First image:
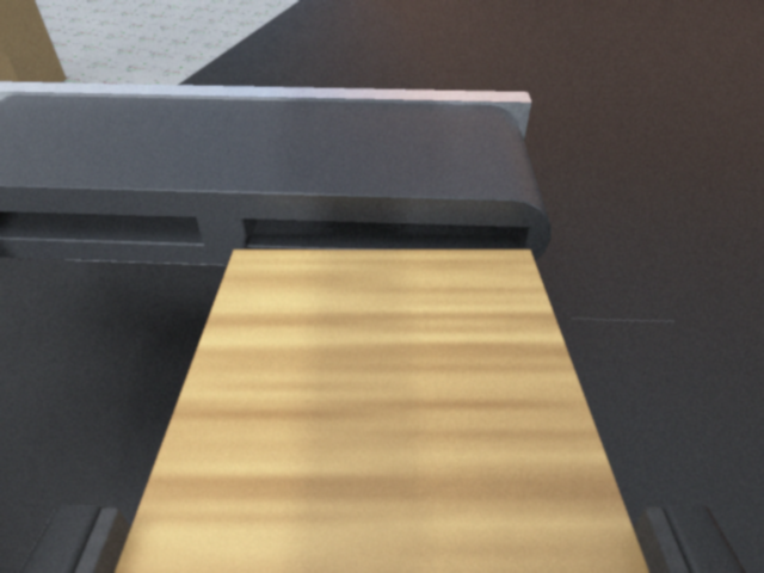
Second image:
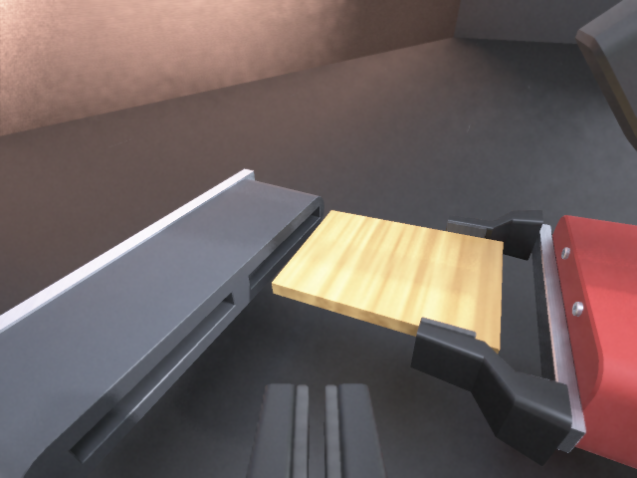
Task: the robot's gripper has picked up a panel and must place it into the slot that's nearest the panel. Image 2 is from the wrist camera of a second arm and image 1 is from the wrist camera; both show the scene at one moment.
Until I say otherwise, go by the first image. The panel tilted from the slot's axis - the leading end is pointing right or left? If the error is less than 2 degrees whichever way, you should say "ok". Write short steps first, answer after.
Leading end at (381, 260)
50 mm back along its center line: (381, 441)
If it were straight, that would be at (366, 448)
The difference has a component of 15.0 px right
At about 5.99 px/mm, that's 15.0 / 5.99 = 2.5 mm
Its tail end leans asin(2.5 / 50) = 3° that way, so its leading end points left
Answer: left
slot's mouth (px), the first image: (384, 237)
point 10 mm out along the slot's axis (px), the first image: (382, 262)
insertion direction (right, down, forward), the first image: [0.05, -0.67, 0.74]
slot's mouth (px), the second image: (290, 242)
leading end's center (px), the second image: (305, 246)
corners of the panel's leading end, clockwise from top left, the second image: (331, 210), (331, 219), (272, 293), (271, 282)
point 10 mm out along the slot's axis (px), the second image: (306, 247)
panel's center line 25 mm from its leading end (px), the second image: (350, 256)
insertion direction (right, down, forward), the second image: [-0.88, -0.27, 0.38]
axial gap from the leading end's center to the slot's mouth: 10.0 mm
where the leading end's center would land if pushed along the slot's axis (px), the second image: (289, 241)
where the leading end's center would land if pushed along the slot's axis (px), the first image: (384, 235)

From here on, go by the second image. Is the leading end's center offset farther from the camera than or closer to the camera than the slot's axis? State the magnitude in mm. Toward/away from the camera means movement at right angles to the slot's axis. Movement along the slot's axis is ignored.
0.5 mm closer

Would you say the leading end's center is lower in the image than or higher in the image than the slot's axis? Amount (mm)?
0.5 mm higher
